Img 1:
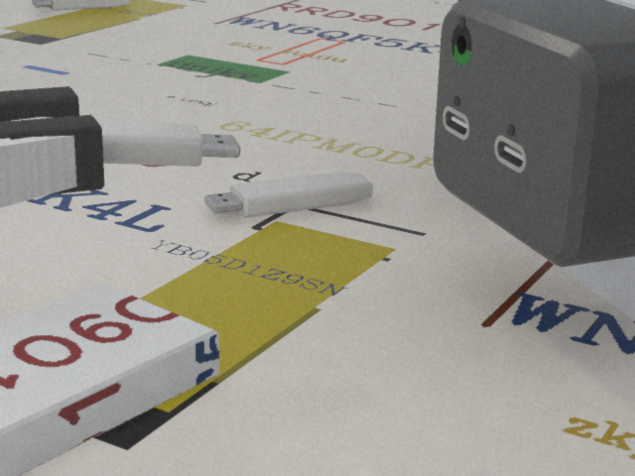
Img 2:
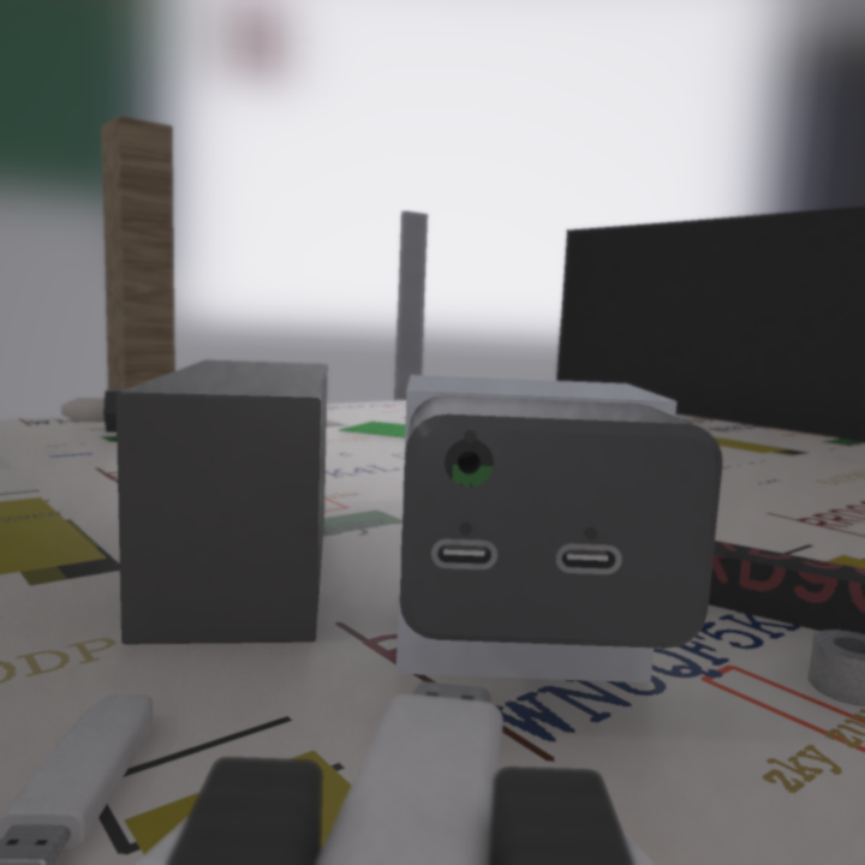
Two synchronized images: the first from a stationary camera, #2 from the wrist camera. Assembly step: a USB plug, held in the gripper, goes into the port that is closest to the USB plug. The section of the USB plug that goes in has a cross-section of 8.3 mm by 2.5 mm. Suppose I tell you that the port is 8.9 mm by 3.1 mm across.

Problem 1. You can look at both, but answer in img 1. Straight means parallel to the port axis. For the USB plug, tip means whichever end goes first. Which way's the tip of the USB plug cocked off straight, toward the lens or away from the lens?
Toward
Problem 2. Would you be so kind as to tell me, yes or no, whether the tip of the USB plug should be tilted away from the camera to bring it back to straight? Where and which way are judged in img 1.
Yes
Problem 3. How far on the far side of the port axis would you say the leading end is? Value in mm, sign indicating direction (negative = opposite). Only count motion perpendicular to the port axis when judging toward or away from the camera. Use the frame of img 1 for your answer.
+3.6
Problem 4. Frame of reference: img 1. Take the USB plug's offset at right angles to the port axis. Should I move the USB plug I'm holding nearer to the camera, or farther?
I should move it nearer.
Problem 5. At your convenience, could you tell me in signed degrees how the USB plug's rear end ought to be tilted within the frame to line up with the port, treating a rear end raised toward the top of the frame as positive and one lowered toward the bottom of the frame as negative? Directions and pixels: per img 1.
-7.5°
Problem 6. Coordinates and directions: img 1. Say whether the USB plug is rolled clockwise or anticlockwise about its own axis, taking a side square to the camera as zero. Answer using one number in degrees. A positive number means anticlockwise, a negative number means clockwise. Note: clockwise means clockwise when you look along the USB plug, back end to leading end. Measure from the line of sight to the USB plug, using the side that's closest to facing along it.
-16.4
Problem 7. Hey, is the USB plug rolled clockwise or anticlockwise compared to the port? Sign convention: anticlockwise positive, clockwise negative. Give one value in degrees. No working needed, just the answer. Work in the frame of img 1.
0.0
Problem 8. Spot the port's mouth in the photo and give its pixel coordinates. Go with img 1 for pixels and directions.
[456, 122]
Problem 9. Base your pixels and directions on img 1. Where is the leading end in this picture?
[236, 146]
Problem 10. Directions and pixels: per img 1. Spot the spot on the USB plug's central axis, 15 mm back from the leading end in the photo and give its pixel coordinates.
[154, 143]
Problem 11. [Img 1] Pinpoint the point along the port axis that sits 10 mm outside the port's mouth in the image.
[409, 127]
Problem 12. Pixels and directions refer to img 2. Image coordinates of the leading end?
[452, 695]
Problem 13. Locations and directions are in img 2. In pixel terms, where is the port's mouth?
[464, 554]
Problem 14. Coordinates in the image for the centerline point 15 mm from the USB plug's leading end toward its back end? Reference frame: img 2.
[434, 763]
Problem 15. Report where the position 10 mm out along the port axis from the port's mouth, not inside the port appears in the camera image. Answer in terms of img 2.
[467, 575]
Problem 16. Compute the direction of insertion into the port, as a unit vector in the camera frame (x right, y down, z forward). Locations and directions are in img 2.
[-0.01, -0.15, 0.99]
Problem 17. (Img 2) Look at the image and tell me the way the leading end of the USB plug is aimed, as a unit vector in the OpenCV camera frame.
[0.13, -0.06, 0.99]
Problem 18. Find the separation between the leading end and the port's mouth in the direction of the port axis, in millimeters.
43.3
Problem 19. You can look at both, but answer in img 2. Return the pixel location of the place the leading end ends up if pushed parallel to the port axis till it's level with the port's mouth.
[443, 563]
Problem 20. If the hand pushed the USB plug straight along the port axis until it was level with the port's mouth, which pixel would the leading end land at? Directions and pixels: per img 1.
[447, 126]
